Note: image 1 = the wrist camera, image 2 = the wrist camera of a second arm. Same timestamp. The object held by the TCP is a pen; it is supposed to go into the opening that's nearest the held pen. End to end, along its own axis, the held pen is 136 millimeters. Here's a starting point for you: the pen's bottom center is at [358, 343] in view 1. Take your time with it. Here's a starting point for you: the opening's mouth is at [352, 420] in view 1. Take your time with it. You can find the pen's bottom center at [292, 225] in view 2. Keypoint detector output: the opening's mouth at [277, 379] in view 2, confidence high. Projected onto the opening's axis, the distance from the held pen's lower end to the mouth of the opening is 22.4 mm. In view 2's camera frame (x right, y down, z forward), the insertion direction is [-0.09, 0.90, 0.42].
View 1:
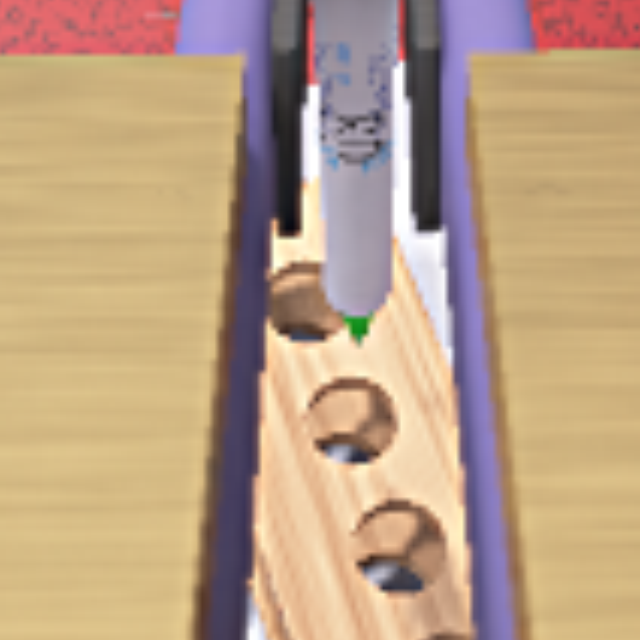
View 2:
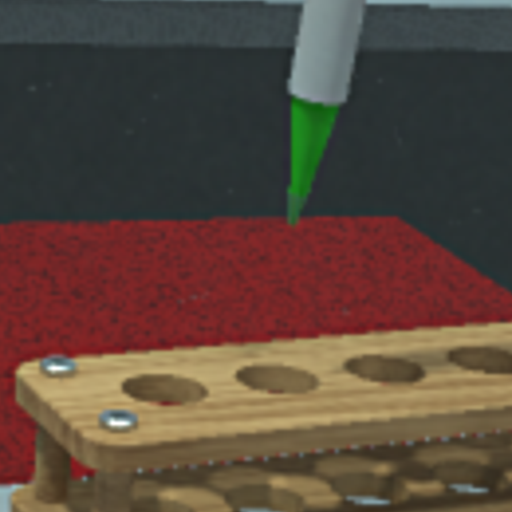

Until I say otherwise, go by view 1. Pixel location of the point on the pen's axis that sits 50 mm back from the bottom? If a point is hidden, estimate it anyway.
[356, 163]
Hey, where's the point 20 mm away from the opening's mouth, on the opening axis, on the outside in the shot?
[362, 354]
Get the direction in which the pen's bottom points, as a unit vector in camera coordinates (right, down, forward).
[-0.01, 0.53, 0.85]
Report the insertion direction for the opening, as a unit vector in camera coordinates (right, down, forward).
[-0.08, 0.59, 0.80]
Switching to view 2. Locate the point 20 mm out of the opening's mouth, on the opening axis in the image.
[292, 240]
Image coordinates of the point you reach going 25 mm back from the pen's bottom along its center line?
[327, 43]
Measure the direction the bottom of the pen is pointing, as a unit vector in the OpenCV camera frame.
[-0.17, 0.87, 0.47]
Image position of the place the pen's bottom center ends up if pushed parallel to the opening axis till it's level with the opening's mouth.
[276, 380]
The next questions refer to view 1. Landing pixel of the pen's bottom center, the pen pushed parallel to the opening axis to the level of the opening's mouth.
[346, 418]
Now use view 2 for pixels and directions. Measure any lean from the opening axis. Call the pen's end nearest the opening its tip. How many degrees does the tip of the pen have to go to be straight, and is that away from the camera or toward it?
3°, toward the camera
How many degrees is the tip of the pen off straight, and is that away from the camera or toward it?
3°, away from the camera
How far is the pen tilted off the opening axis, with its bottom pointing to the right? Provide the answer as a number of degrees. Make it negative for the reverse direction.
-5
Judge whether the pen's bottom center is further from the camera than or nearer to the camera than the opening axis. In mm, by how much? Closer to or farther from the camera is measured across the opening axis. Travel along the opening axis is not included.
nearer, 0.7 mm
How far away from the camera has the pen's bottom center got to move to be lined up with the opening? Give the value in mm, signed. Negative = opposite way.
0.7
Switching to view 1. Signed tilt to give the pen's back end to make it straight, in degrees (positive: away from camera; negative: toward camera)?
+4°
